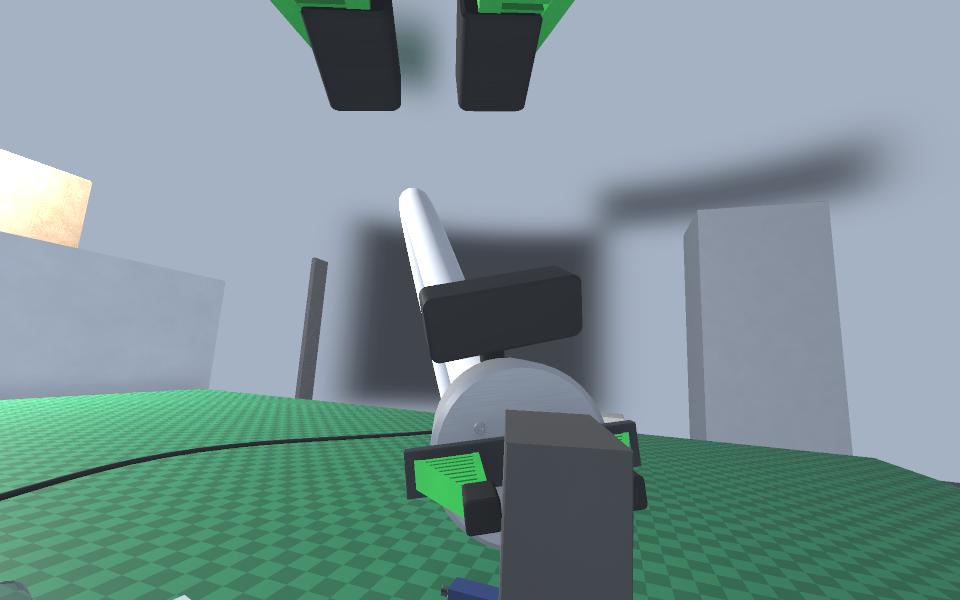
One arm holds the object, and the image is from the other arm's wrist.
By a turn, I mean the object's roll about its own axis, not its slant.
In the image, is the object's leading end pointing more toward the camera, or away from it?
toward
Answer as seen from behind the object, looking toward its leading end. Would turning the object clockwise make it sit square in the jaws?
yes
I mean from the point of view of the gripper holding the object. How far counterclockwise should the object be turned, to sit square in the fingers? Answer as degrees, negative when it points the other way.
-8.7
